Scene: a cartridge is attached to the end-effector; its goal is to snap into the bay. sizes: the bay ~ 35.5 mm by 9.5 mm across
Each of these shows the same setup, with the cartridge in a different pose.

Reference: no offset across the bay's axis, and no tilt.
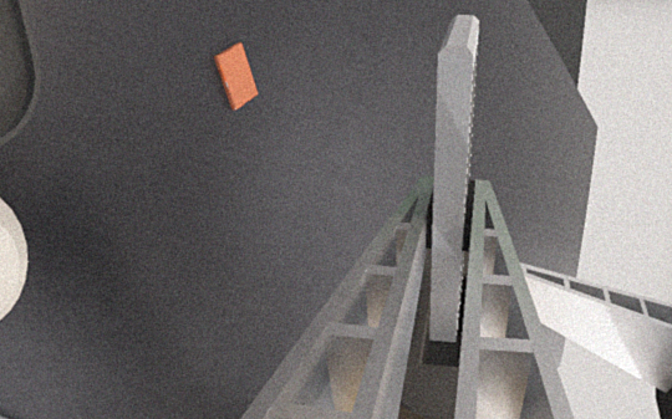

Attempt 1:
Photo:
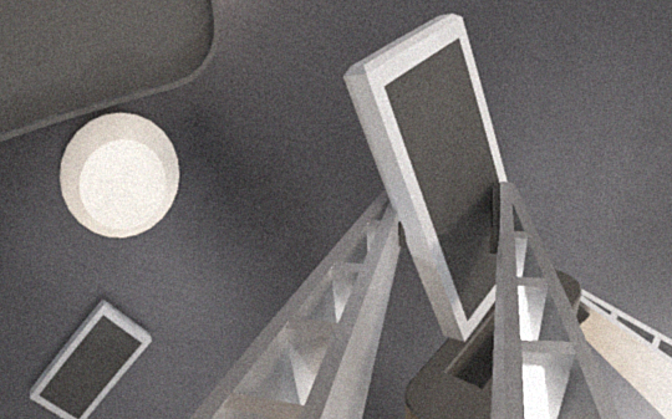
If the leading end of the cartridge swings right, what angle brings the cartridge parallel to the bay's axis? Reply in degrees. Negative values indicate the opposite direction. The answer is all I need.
-17.9
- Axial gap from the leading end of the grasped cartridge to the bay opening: 8.9 mm

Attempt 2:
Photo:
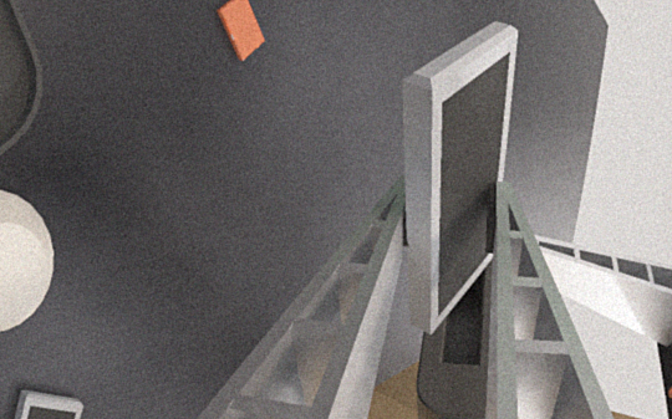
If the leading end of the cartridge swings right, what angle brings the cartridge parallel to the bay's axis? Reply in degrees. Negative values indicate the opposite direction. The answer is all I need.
+0.1
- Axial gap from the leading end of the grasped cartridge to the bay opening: 9.5 mm

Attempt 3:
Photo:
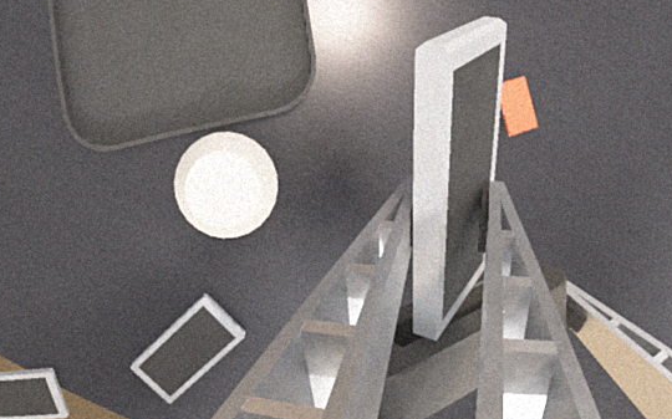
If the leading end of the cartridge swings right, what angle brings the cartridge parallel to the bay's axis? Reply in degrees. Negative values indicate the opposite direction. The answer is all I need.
+6.6
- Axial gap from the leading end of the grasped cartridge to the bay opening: 2.3 mm

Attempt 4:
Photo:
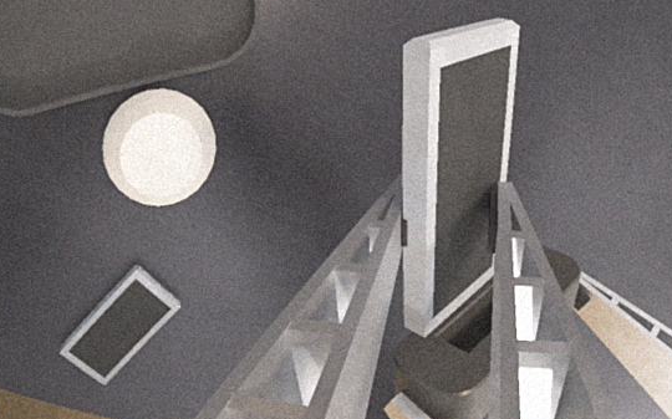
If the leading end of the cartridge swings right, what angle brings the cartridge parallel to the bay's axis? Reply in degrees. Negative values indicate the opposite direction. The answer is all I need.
-0.2
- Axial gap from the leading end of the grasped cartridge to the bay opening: 6.1 mm

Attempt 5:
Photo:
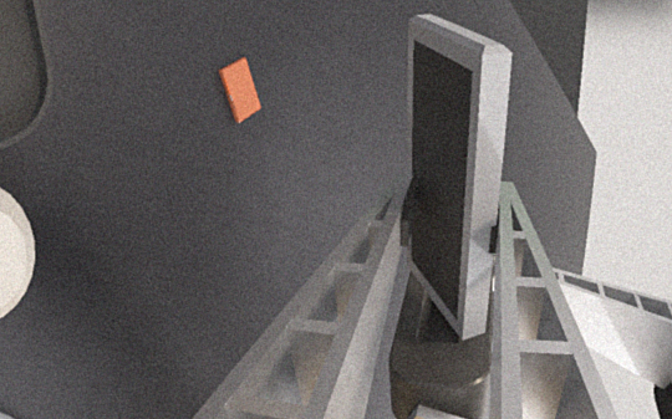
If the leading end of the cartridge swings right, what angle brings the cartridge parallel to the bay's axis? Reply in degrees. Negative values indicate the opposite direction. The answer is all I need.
+0.6
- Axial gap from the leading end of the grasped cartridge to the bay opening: 3.6 mm

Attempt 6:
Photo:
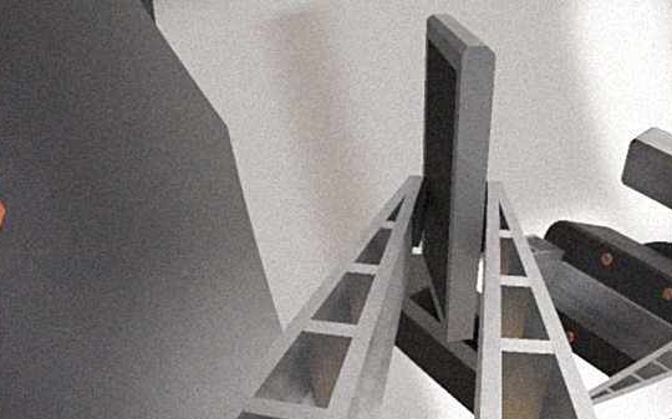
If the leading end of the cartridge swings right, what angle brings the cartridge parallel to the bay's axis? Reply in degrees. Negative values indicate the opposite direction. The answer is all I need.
0.0
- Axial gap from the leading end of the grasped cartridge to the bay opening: 11.5 mm
